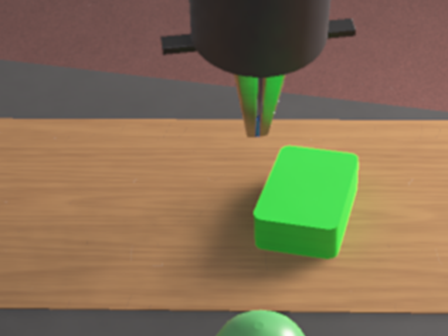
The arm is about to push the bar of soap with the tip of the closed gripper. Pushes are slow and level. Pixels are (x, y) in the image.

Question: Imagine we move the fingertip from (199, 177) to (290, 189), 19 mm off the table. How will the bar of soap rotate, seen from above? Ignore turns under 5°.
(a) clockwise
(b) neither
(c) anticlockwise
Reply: b

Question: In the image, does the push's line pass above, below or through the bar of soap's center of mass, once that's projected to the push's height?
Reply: Through it

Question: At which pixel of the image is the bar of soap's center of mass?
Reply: (307, 199)

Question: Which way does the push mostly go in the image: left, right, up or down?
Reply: right
